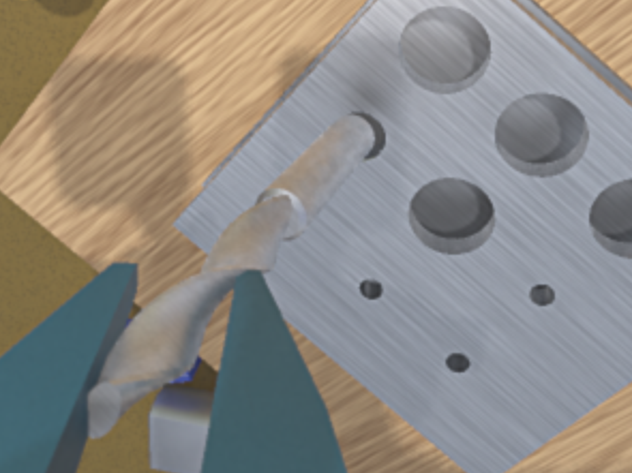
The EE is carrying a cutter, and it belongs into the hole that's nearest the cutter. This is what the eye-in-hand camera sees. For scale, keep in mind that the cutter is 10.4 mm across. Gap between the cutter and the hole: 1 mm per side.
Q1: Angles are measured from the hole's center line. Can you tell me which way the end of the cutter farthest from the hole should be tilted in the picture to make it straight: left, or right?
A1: Right
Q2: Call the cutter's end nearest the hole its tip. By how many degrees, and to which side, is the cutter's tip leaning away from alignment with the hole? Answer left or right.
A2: 11 degrees, right
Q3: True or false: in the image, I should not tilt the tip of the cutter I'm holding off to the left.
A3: False
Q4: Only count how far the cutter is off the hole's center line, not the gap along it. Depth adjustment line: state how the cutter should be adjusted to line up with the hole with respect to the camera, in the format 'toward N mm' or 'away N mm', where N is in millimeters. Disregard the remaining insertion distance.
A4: away 5.1 mm
